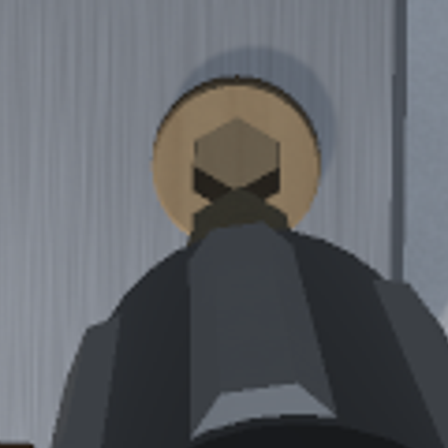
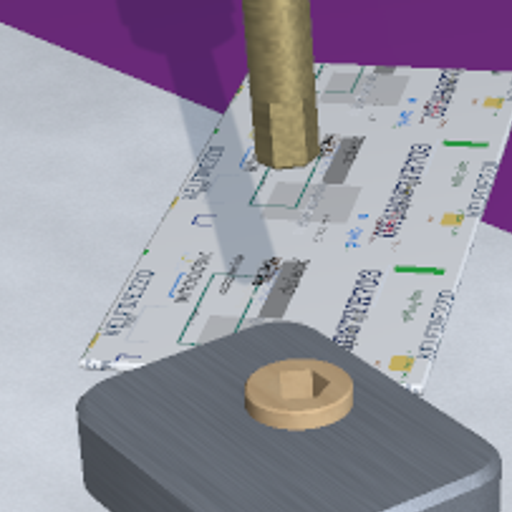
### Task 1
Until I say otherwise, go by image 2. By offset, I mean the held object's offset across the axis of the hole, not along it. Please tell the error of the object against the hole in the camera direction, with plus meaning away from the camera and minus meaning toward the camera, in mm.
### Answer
+1.5 mm
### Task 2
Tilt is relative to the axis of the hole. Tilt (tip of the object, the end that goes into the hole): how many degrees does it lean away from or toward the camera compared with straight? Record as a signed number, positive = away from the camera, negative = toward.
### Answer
-6°
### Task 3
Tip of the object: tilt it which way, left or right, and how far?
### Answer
3° to the left
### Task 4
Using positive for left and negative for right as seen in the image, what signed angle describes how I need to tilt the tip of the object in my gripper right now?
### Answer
3°
